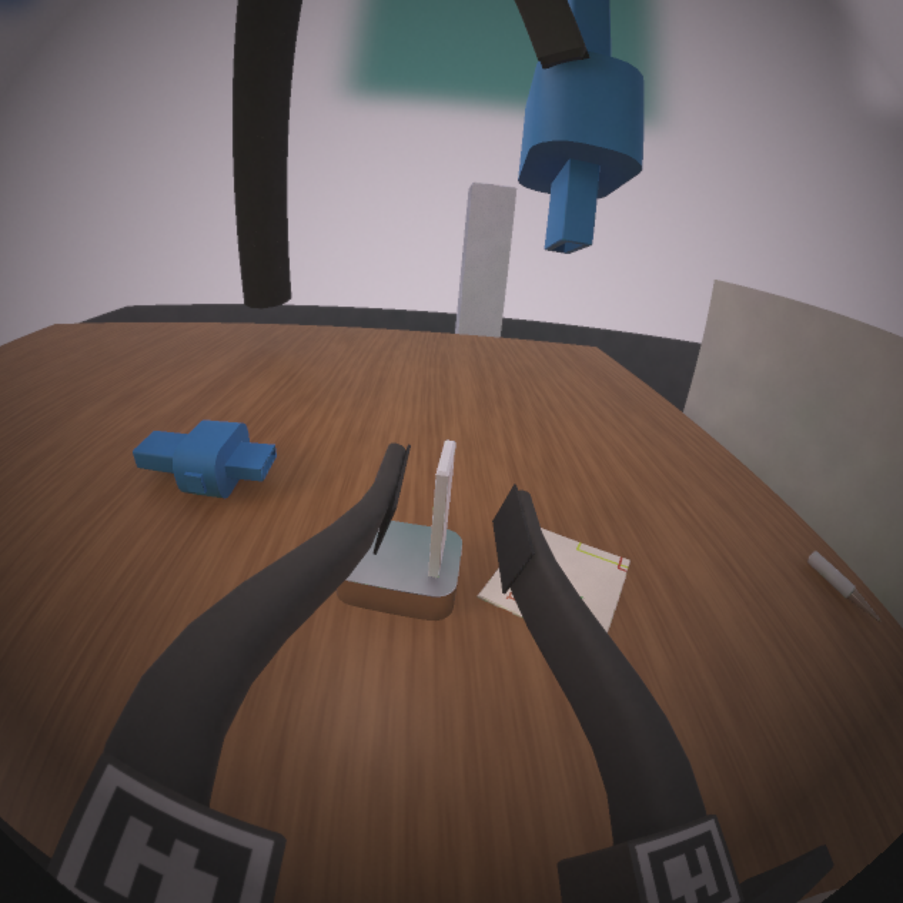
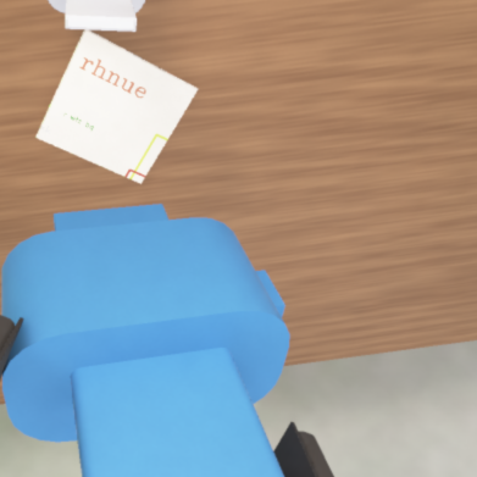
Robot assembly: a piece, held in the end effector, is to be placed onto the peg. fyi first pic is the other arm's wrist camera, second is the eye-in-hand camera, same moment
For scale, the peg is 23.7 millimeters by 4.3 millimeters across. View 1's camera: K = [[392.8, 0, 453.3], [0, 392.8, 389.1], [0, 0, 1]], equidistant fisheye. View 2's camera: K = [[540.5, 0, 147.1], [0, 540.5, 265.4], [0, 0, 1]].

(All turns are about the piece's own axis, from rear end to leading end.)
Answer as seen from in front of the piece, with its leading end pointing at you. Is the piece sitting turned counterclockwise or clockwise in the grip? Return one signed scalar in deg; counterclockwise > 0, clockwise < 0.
-21

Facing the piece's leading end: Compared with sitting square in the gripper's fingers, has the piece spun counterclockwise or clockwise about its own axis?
clockwise

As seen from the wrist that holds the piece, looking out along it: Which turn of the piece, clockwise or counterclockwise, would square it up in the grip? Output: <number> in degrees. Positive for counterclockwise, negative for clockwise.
-21

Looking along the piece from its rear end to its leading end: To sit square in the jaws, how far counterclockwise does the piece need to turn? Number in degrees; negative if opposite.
-21
